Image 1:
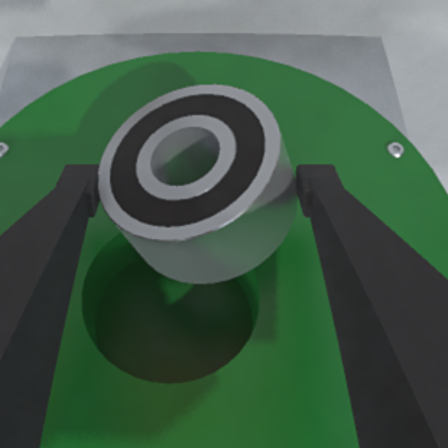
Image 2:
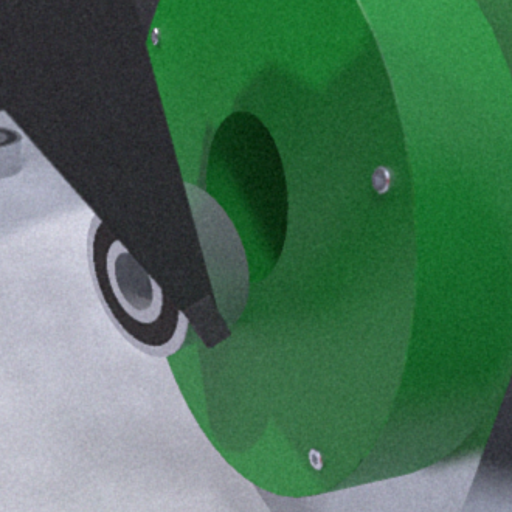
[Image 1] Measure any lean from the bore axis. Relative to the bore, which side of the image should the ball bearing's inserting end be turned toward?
Left
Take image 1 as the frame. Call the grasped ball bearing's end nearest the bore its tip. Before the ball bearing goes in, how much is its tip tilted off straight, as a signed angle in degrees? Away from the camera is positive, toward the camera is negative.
-4.9°
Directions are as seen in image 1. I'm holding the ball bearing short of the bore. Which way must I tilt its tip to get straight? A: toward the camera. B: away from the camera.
B
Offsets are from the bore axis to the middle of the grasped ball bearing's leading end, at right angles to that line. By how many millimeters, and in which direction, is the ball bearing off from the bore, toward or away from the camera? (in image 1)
23.2 mm away from the camera
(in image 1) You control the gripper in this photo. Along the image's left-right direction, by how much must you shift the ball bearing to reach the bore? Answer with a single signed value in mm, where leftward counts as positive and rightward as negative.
+12.1 mm
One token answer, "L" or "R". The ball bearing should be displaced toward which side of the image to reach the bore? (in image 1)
L
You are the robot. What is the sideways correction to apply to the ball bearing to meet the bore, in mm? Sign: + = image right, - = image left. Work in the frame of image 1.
-12.1 mm
